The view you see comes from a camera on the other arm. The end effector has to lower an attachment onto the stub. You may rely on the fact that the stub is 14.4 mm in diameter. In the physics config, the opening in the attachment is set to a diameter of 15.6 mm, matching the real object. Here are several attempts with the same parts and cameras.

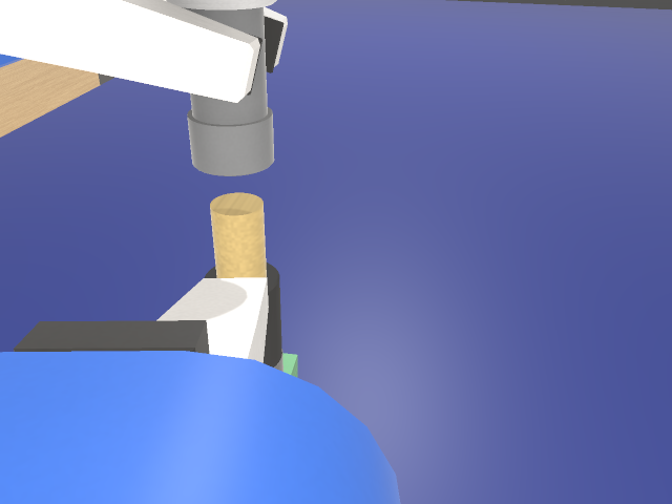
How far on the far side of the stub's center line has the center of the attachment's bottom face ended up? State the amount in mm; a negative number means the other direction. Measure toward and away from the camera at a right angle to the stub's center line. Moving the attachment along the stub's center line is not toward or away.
0
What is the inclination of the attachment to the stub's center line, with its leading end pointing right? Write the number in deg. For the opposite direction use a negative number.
0
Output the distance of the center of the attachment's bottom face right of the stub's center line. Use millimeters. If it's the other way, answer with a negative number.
0
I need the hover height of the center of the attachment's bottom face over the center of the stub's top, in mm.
12

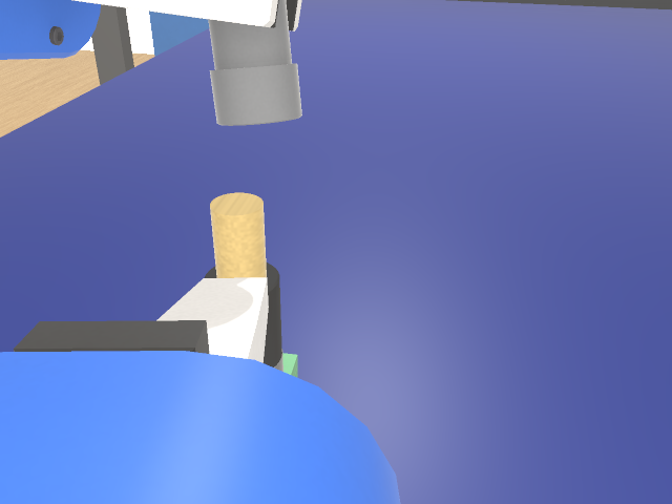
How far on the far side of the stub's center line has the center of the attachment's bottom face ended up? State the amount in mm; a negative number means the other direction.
-3
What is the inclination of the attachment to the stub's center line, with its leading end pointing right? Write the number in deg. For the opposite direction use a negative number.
+4
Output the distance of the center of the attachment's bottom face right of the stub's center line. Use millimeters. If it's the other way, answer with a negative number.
+7
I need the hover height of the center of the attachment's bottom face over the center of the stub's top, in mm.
24

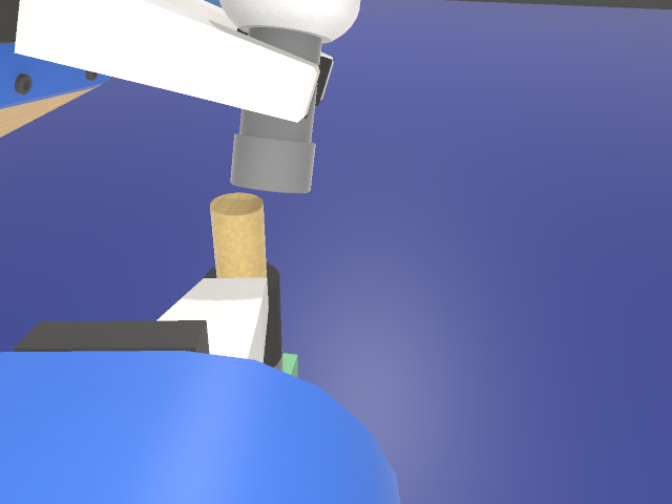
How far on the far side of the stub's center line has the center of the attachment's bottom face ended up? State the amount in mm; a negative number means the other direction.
-3
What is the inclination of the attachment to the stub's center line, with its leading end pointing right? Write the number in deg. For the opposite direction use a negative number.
-8
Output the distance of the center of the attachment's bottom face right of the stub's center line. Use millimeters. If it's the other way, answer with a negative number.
+9
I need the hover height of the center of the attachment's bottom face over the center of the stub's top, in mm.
6

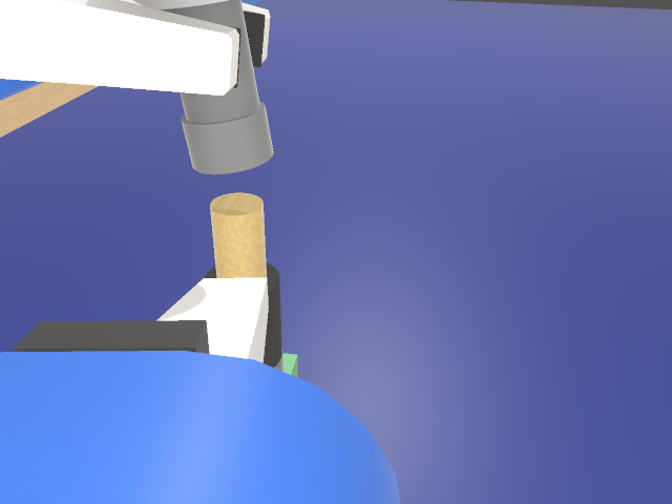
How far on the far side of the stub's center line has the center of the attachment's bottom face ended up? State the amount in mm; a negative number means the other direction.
0
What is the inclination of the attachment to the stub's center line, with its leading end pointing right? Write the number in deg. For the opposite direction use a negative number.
+7
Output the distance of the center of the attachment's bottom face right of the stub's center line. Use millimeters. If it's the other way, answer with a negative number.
0
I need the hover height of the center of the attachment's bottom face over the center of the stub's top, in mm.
13

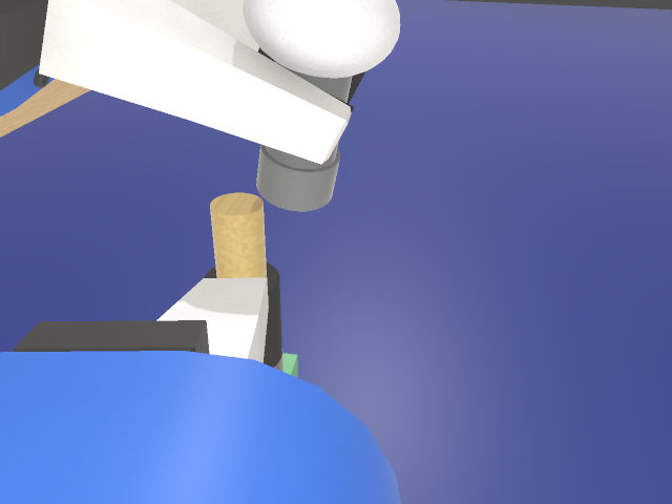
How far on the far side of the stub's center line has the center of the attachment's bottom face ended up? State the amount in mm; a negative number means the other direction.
+3
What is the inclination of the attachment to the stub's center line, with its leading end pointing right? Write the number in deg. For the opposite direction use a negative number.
-8
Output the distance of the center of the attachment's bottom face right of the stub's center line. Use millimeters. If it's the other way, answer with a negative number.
+16
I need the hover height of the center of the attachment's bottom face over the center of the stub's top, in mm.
3

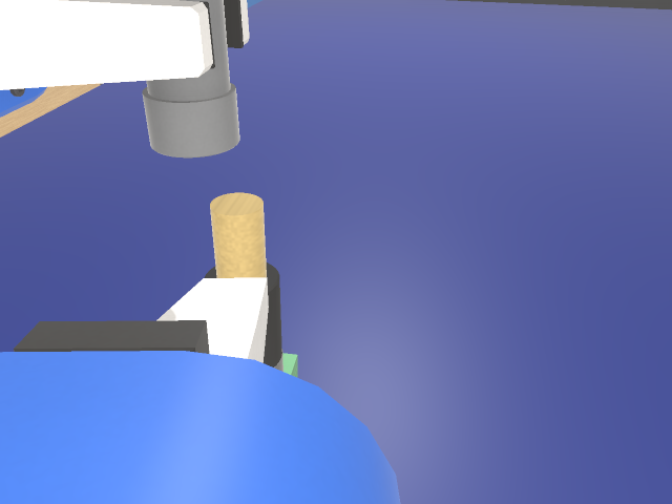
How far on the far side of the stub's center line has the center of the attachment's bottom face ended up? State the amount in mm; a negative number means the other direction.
-7
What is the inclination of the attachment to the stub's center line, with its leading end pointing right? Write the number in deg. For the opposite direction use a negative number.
+1
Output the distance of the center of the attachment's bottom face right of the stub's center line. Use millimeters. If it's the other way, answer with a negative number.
-9
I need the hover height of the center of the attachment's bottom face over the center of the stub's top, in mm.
21

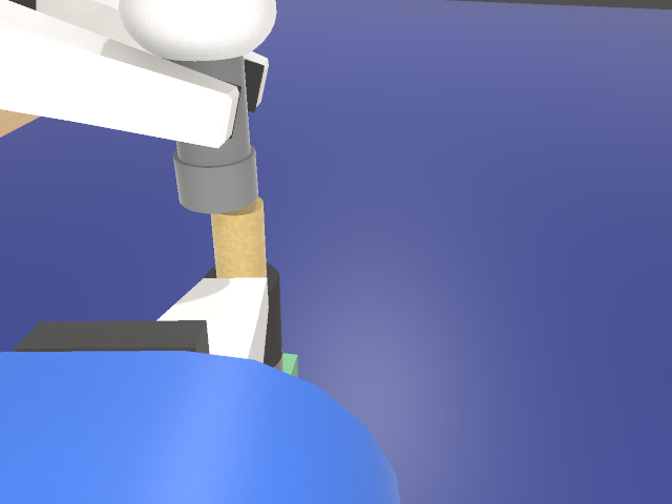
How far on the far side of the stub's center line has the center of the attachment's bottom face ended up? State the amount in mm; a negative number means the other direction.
+2
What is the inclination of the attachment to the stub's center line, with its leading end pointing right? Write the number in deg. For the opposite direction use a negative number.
+1
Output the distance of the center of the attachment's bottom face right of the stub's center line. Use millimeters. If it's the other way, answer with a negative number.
-5
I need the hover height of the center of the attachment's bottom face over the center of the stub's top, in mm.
2

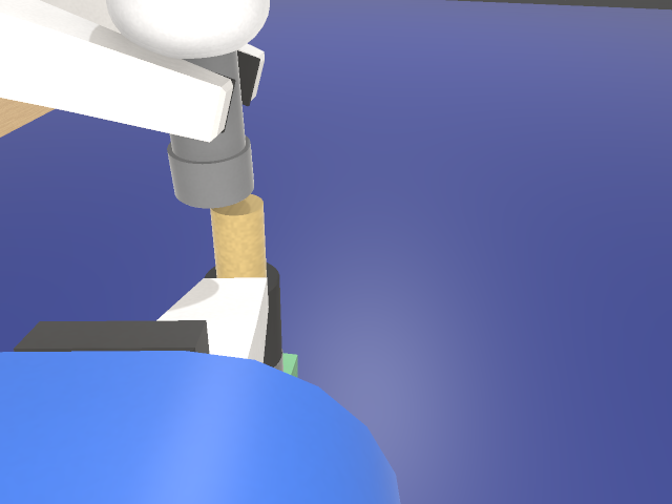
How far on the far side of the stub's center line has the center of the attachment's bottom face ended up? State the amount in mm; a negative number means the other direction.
+2
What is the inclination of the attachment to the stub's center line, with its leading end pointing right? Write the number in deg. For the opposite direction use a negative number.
+2
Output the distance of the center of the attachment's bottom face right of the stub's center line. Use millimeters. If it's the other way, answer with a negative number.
-5
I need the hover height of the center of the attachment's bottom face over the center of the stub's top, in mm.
4
